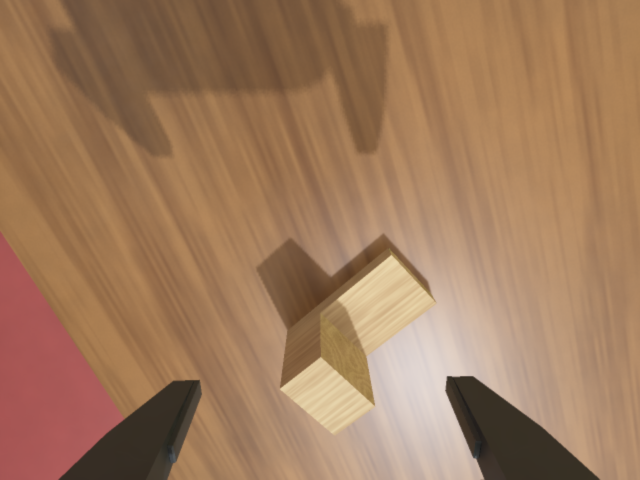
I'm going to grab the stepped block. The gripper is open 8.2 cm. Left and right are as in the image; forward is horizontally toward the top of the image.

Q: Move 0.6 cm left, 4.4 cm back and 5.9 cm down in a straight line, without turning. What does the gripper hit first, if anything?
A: Nothing
